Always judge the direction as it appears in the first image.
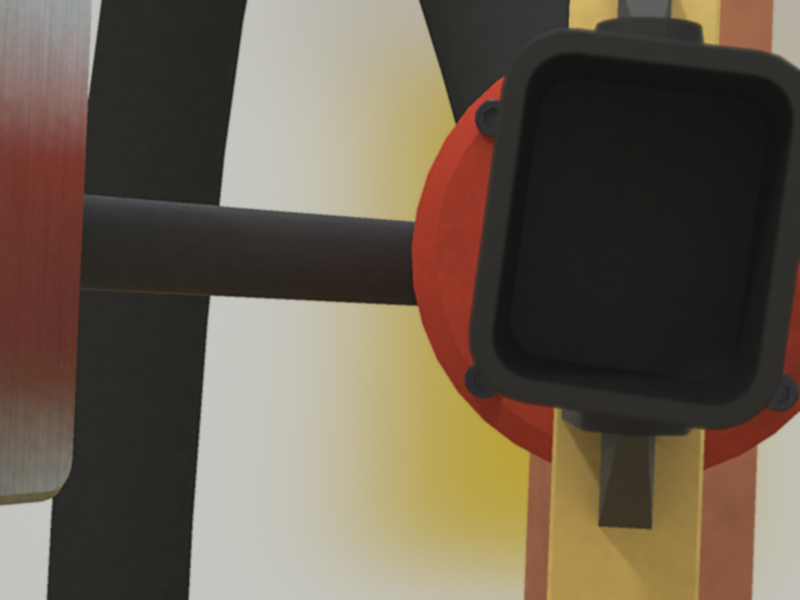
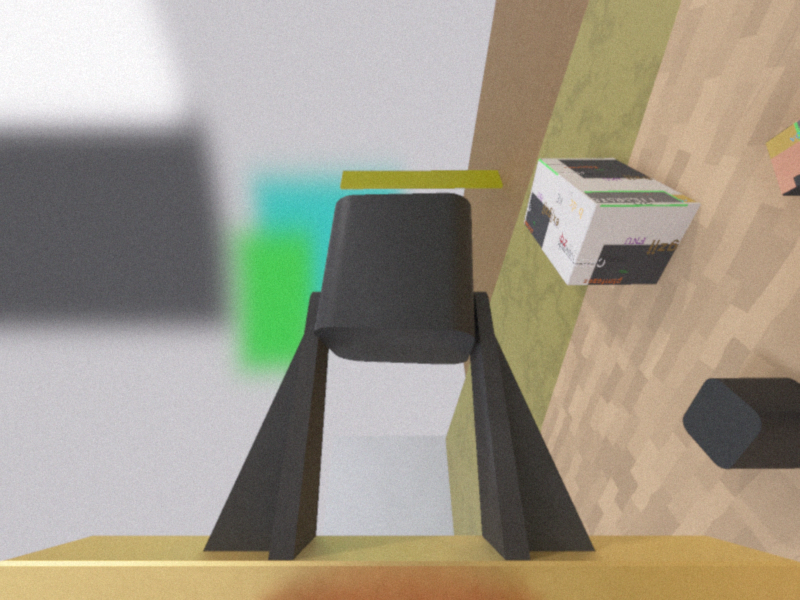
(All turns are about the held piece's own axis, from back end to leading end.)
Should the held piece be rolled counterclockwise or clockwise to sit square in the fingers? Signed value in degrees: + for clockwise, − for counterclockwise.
-6
